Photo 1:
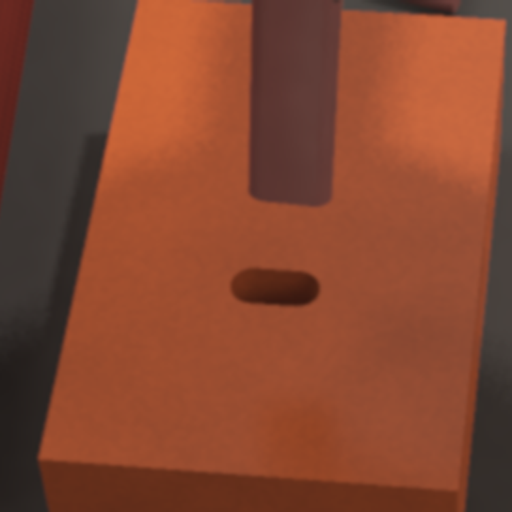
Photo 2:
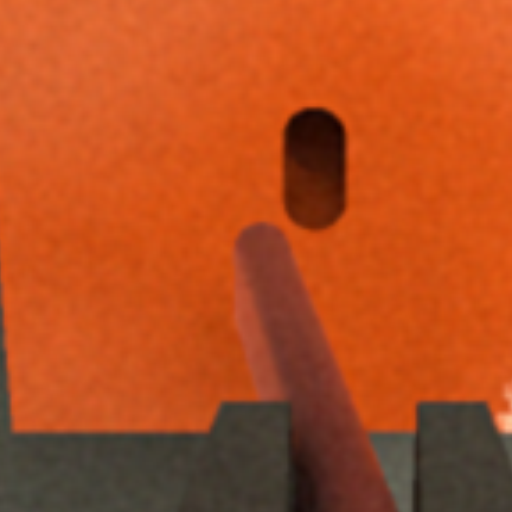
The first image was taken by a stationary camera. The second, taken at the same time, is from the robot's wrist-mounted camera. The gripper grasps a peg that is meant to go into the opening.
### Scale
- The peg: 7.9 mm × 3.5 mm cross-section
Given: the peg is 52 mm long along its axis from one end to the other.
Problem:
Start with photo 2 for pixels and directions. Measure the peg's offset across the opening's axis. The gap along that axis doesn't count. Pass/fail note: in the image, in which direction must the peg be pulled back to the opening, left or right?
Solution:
Right
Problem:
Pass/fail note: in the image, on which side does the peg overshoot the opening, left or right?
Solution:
Left
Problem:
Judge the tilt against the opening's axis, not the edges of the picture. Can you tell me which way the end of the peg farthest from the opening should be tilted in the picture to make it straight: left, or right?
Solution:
Left
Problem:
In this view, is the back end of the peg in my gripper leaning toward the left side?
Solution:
No
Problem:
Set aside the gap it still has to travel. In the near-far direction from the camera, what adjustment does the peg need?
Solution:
Move it nearer the camera.
